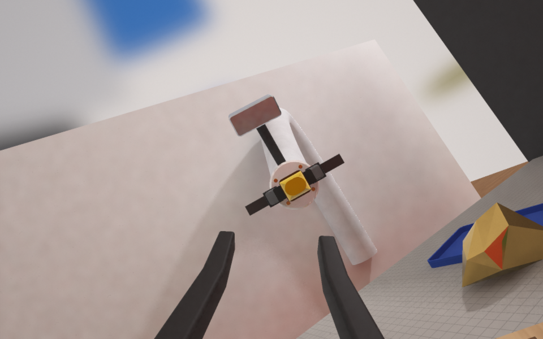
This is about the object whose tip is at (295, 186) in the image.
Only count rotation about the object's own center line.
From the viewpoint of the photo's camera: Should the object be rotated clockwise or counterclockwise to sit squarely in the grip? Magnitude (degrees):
0°
